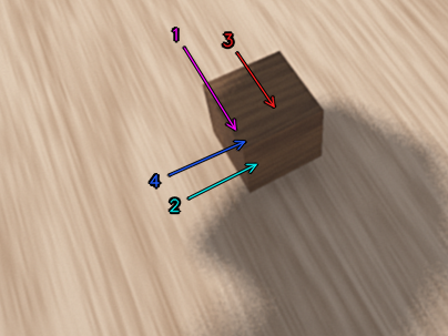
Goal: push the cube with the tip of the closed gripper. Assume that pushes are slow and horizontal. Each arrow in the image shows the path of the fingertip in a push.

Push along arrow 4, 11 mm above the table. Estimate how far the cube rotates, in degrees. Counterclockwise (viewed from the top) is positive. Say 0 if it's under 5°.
0
